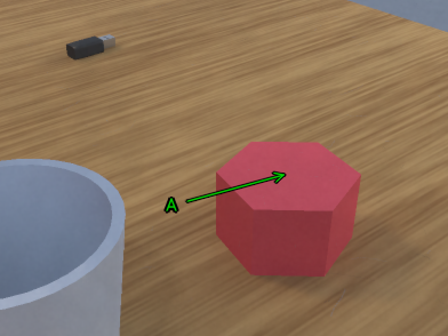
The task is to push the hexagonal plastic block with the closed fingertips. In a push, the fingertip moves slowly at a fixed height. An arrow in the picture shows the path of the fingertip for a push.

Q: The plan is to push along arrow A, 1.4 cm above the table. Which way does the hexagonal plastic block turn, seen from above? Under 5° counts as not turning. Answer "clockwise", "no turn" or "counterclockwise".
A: clockwise
